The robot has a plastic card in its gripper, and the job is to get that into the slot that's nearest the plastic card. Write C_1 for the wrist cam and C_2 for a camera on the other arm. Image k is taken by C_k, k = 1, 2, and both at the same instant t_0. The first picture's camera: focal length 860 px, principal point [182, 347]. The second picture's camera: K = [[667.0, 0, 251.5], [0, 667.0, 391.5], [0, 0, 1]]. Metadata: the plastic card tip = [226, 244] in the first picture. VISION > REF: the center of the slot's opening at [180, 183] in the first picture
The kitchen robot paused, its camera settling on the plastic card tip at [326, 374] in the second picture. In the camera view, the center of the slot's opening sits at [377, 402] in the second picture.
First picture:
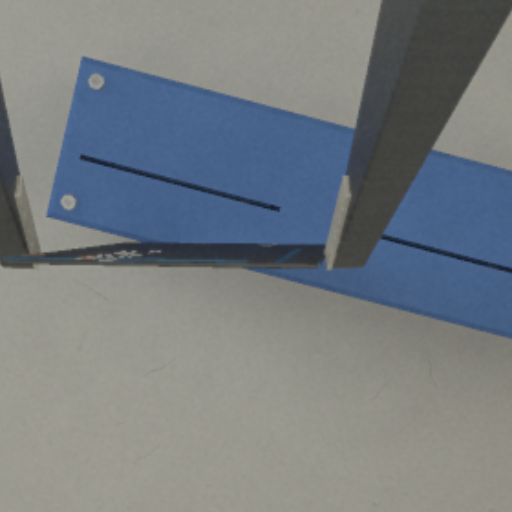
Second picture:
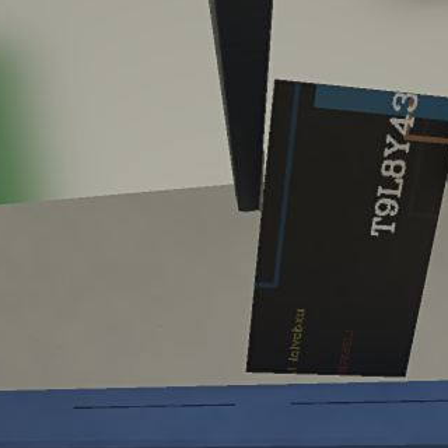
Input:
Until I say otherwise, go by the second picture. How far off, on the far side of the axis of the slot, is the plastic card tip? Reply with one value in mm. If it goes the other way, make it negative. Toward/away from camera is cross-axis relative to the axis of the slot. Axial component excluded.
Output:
12.1
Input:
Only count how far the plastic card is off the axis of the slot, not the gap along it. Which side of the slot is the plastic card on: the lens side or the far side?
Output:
the far side
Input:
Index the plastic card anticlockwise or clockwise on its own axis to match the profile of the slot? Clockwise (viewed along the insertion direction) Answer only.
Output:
Clockwise
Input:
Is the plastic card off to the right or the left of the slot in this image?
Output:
The left
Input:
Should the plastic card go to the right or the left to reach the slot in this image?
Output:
The right
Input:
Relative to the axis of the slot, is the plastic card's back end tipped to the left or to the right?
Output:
Right
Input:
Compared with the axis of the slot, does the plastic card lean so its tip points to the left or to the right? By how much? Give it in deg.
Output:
Left, 10°
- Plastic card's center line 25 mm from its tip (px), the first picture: [211, 248]
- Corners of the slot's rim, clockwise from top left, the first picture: [84, 155], [277, 206], [275, 211], [82, 160]
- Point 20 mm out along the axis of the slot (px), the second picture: [377, 341]
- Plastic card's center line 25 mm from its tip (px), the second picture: [338, 301]
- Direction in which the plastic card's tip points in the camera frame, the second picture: [-0.09, 0.90, 0.42]
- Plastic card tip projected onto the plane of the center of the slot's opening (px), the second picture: [327, 387]
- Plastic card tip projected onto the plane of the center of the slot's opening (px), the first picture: [225, 243]
